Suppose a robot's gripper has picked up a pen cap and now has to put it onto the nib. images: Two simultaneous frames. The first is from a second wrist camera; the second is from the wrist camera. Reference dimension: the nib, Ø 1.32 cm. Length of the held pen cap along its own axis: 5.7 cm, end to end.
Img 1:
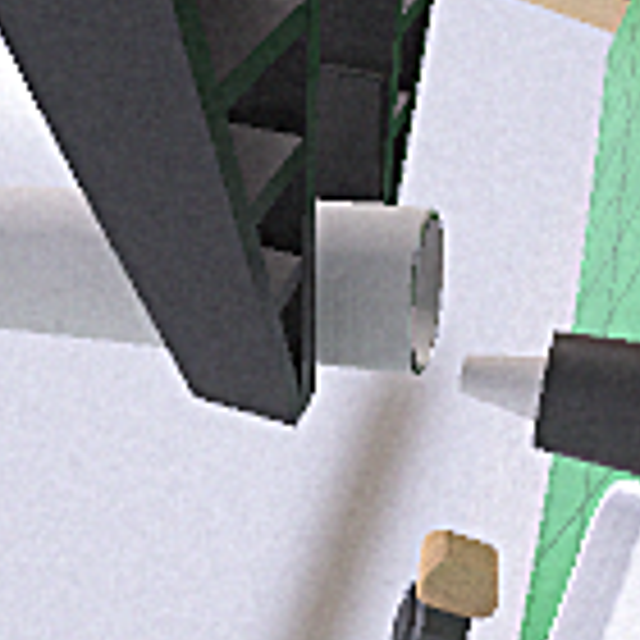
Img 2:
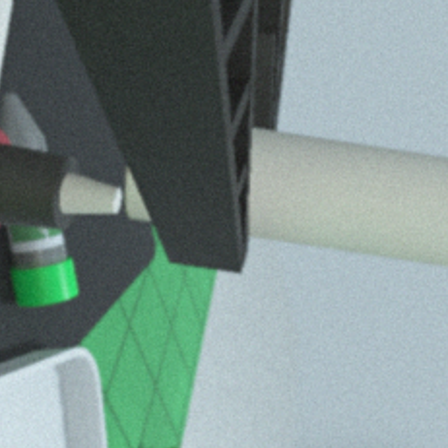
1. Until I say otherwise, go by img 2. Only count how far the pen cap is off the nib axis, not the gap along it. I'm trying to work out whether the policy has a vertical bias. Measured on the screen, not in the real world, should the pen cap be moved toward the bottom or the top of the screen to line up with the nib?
Bottom
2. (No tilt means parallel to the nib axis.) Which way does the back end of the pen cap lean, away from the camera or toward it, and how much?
Away from the camera, 4.5 degrees.
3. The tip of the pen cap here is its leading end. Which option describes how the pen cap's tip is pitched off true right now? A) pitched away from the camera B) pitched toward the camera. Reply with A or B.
B
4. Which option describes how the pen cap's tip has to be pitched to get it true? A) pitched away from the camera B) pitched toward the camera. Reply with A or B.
A
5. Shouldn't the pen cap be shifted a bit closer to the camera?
No
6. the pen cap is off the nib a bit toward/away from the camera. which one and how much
toward, 6.5 mm
